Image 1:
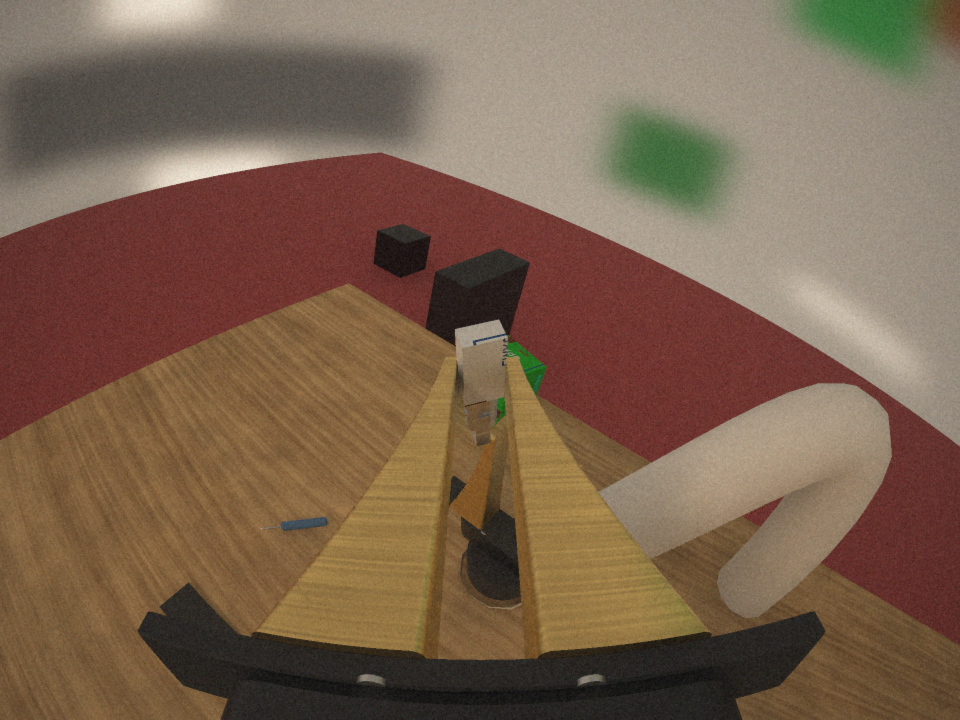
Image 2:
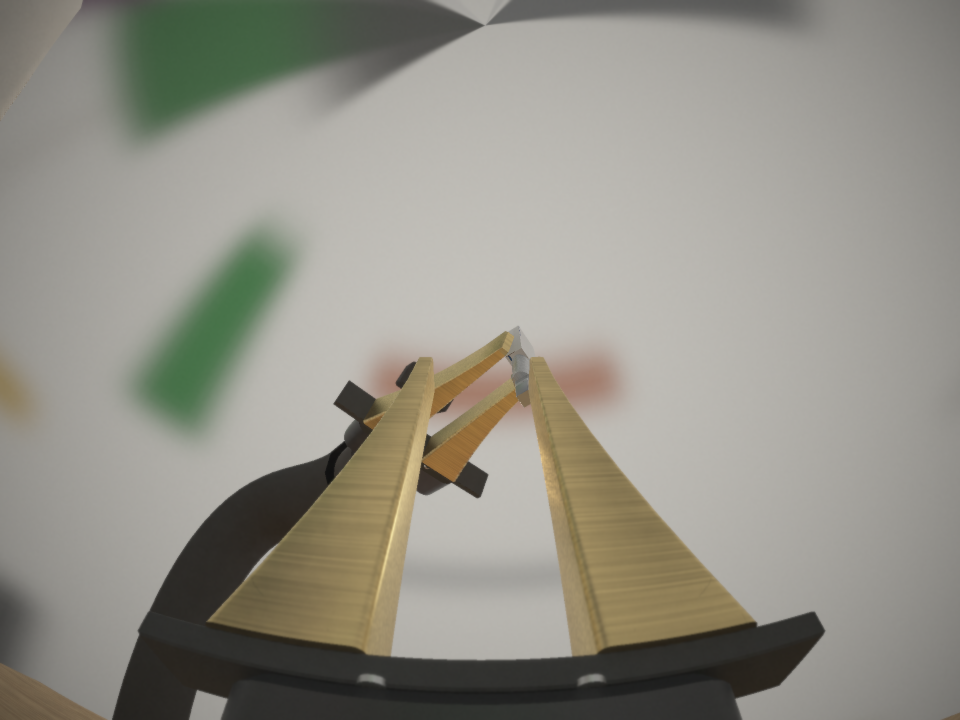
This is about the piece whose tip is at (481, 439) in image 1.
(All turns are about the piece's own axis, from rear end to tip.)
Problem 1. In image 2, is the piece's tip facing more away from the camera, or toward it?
Toward

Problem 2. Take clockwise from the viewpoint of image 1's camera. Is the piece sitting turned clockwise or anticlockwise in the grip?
Anticlockwise

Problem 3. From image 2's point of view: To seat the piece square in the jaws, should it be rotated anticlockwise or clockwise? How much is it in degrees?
17.3 degrees anticlockwise
